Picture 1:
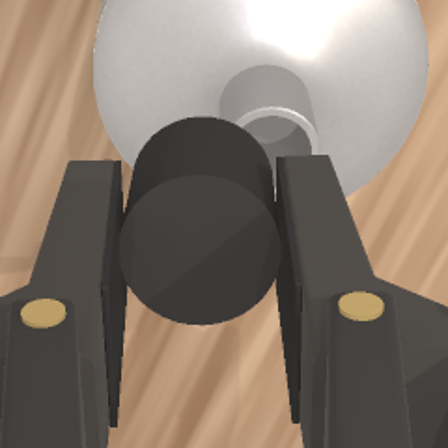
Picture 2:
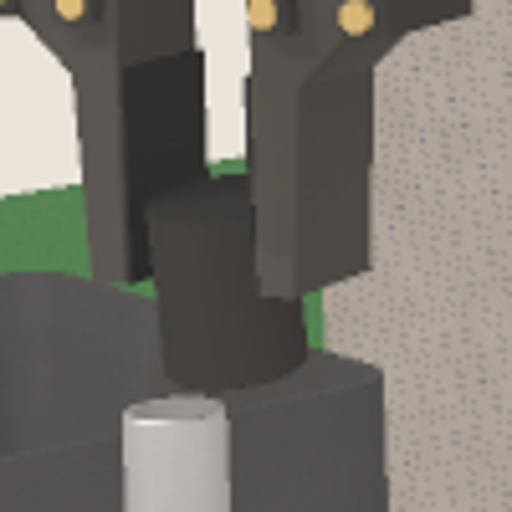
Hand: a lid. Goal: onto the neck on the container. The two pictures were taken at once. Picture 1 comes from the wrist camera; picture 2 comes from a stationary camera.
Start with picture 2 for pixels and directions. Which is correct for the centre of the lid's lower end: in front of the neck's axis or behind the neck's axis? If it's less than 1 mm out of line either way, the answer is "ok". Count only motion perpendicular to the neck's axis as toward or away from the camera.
in front
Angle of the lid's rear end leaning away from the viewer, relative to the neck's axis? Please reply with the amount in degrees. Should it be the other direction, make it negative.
-7
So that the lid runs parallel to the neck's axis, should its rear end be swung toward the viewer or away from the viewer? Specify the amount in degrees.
7° away
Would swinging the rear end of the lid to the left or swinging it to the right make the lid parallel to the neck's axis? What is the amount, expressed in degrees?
4° right
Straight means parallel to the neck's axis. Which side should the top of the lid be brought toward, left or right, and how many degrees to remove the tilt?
Right, 4°
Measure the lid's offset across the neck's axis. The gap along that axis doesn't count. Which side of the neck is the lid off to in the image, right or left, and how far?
Right, 9.1 mm
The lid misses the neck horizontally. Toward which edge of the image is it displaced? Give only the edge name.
right
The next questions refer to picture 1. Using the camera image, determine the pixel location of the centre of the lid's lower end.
(202, 183)
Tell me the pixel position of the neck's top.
(271, 152)
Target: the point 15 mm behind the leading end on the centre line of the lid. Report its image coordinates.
(200, 222)
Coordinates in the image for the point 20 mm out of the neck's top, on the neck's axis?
(280, 218)
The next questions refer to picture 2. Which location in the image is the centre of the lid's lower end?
(236, 364)
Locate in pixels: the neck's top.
(174, 409)
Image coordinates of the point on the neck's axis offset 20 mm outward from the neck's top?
(168, 272)
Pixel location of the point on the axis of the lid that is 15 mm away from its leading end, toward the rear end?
(226, 265)
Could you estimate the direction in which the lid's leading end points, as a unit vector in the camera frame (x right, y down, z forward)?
[0.05, 0.97, 0.24]
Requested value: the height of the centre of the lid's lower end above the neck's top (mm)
7.1
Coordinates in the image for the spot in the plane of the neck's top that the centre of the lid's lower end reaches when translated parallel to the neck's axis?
(238, 413)
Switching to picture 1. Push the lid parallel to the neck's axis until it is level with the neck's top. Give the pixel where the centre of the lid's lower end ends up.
(201, 161)
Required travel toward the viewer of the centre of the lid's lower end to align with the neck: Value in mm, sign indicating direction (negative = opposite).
0.5
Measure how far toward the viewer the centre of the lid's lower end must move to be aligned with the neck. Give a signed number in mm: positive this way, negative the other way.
0.5
